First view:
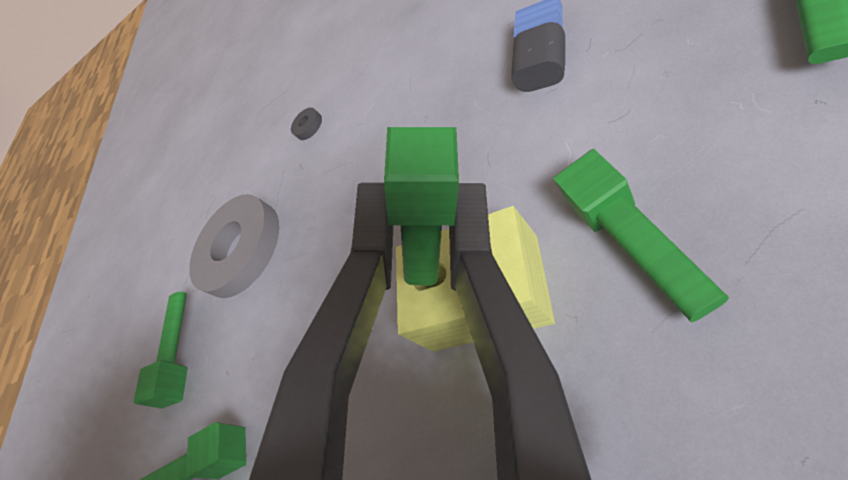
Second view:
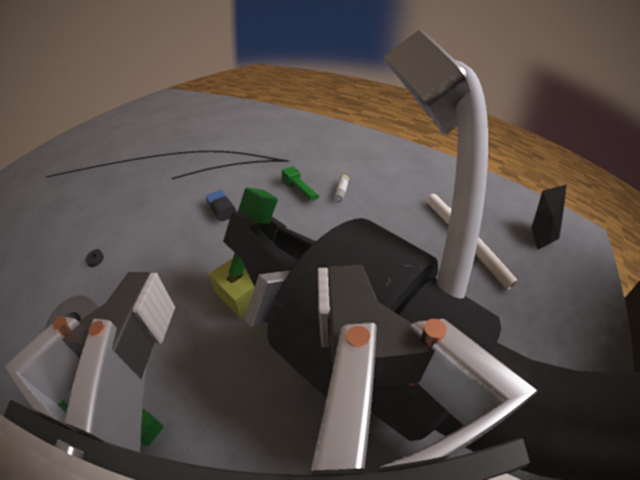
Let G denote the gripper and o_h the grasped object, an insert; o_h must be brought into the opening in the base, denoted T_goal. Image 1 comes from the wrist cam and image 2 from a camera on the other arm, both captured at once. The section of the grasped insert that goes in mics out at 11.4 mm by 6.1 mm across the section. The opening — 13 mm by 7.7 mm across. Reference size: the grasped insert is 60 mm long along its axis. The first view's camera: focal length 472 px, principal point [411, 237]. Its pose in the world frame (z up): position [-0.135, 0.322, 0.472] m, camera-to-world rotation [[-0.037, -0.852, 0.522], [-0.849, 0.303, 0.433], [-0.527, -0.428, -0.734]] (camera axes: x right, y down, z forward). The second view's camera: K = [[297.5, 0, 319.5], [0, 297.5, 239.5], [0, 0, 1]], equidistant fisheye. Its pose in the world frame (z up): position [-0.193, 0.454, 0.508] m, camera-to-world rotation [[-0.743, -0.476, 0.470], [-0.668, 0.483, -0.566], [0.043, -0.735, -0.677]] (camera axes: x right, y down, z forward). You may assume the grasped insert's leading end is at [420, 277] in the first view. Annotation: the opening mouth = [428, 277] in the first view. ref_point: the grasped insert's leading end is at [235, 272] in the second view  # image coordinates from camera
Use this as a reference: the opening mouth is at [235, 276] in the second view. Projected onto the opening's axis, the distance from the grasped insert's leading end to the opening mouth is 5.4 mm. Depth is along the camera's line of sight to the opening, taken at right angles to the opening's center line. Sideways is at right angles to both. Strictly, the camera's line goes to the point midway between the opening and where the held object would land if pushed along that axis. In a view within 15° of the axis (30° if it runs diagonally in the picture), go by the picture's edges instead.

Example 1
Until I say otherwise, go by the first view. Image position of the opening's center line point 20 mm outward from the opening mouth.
[396, 253]

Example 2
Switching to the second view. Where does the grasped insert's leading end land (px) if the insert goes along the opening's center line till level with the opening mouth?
[236, 277]

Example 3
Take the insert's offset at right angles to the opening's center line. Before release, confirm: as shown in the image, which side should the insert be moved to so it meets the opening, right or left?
Left

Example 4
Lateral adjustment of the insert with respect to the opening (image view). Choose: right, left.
Left

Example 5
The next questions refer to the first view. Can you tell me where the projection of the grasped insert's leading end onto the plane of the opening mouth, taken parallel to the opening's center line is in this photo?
[429, 283]

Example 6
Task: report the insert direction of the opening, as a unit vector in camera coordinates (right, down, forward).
[0.53, 0.43, 0.73]

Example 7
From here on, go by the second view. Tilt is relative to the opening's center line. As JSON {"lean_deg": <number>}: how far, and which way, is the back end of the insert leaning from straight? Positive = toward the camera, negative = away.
{"lean_deg": -15.7}

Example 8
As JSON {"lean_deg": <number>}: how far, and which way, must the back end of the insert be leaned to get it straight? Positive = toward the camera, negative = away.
{"lean_deg": 15.7}

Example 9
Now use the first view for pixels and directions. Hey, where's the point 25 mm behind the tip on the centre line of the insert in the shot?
[421, 236]

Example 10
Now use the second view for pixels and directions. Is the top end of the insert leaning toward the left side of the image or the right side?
Right side

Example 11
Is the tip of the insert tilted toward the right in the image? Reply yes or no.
no

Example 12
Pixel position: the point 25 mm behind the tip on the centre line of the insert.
[245, 241]

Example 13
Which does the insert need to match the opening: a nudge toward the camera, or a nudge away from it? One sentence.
It needs a nudge away from the camera.

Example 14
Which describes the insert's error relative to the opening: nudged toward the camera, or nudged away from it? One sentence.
It's nudged toward the camera.

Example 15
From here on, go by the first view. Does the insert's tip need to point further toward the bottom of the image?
No

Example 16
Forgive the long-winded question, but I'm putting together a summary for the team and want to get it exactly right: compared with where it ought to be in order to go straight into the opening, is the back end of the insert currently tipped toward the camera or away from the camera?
Toward

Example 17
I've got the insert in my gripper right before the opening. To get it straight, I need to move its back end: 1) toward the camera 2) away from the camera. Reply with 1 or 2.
2
